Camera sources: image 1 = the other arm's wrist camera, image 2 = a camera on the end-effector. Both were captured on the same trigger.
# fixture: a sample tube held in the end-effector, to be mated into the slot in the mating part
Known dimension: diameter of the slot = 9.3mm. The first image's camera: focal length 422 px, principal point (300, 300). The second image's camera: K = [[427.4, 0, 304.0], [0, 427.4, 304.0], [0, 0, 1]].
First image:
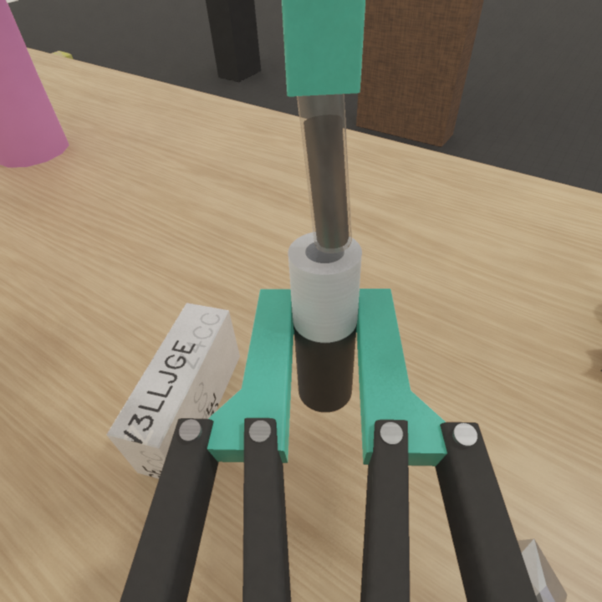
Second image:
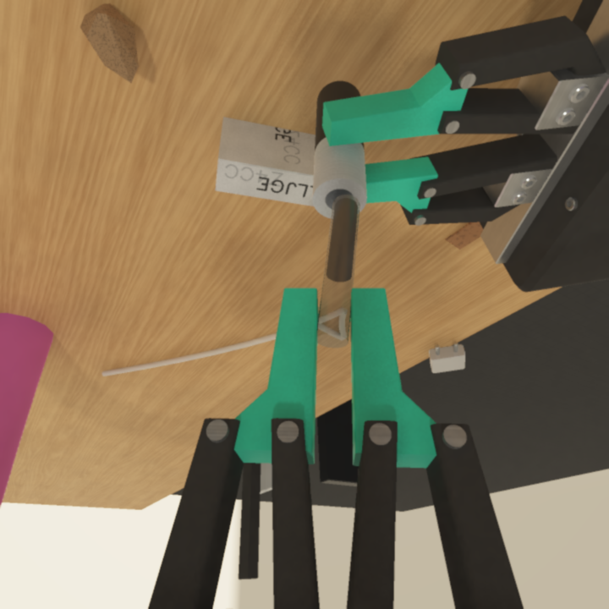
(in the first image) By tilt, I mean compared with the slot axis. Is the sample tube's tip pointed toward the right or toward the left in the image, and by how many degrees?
Toward the right, 5°
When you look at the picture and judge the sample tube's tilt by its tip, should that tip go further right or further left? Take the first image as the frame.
The tip should go further left.
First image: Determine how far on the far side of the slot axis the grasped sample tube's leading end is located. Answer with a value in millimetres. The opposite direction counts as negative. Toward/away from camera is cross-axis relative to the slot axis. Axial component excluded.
-2.1
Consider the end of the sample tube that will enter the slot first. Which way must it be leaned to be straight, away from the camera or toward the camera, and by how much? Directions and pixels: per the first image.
Away from the camera, 5°
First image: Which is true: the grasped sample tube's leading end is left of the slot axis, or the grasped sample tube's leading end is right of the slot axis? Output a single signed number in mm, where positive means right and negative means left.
2.0
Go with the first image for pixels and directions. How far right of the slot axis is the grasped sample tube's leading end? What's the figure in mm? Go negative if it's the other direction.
2.0
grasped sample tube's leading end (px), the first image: (333, 244)
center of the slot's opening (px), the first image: (324, 251)
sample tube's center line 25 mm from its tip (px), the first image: (323, 130)
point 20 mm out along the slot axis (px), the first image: (324, 171)
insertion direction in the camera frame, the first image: [0.04, 0.74, 0.68]
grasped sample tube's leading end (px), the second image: (346, 203)
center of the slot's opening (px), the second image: (339, 200)
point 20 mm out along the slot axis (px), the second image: (339, 247)
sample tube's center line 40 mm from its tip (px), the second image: (334, 315)
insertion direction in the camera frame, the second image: [0.04, -0.83, 0.55]
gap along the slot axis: 3.4 mm
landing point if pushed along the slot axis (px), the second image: (346, 195)
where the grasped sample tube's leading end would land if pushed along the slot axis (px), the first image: (333, 256)
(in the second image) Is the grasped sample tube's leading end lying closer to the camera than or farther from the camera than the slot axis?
closer
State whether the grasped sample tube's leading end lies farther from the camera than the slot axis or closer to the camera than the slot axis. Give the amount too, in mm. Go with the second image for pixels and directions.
closer, 1.7 mm
